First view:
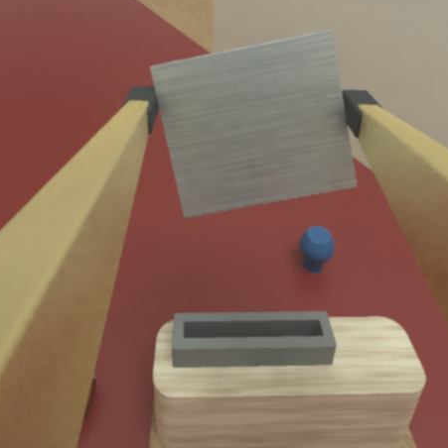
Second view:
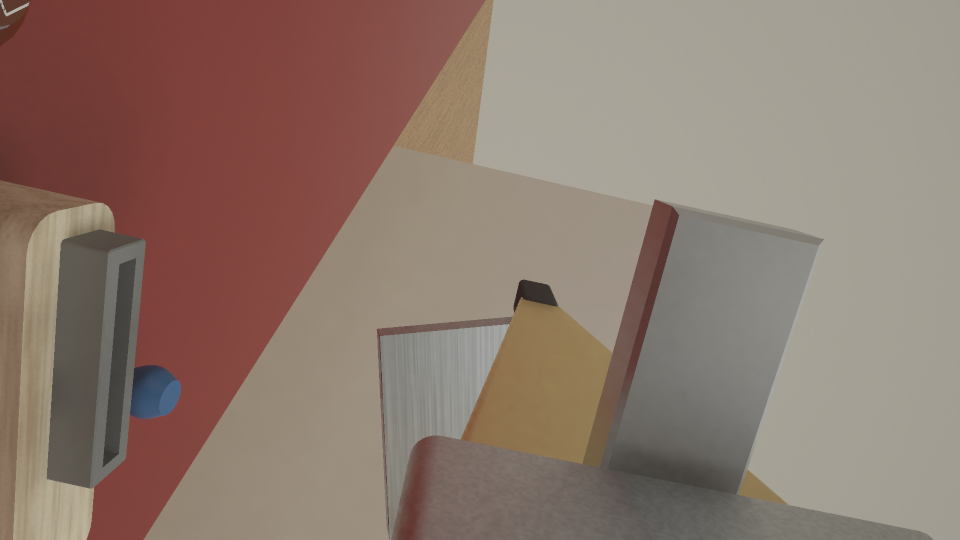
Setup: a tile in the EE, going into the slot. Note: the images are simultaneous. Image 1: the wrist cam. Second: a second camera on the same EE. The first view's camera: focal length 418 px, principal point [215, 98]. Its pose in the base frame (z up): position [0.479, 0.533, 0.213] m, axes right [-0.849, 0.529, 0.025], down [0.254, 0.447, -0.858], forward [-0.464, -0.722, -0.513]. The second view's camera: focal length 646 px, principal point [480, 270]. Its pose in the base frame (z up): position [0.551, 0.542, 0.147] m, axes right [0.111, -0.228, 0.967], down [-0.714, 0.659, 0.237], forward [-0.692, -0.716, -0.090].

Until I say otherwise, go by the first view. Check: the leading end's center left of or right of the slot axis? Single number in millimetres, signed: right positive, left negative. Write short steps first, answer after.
Leading end at [269, 199], slot at [252, 328]
Gap along the axis ≈ 68.4 mm
Pushed straight in, it lands at [255, 344]
Its miss has a component of 3.6 px right
Scale that way ≈ 2.64 px/mm
Offset = 3.6 / 2.64 = 1.4 mm
Answer: 1.4
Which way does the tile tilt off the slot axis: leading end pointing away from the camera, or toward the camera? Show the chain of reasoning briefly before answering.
If it were straight, the tile would be seen about 52° from end-on
It's seen about 67° from end-on
Its back end leans 67 - 52 = 15° away from the camera, so its leading end points toward the camera
Answer: Toward
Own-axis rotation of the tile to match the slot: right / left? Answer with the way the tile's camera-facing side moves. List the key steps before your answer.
Across its leading end, its midline runs from [185, 215] to [354, 183]
Matched to the slot, that would run from [185, 216] to [353, 183]
So it's rolled about 2° left
Answer: Right
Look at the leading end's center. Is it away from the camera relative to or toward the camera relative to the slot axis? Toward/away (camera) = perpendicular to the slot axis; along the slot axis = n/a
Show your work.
The first view: leading end at [269, 199], slot at [252, 328]
The second view: leading end at [383, 436], slot at [119, 364]
Let g be the gap along the axis, d the offset away from the first view's camera, and s the offset to the right in the first view
s ≈ 1.4 mm
In the first view it looks 35.3 mm out along the axis: 0.59 g + 0.81 d = 35.3
In the second view it looks 58.9 mm out along the axis: 0.9 g + 0.42 d + 0.13 s = 58.9
Solving: g = 68.0 mm, d = -6.0 mm
Answer: Toward
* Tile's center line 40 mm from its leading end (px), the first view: [244, 72]
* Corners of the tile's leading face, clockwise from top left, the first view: [186, 211], [351, 180], [357, 187], [184, 218]
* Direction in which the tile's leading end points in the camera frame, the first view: [0.20, 0.97, 0.14]
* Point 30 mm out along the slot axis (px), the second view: [237, 390]
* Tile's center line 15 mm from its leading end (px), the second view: [444, 428]
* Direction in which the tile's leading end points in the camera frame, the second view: [-0.97, 0.07, -0.24]
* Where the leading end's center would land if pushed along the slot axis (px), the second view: [103, 375]
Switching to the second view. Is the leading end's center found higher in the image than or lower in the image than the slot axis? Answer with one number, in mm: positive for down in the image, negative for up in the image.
3.2
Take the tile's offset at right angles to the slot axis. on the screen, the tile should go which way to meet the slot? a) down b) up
b
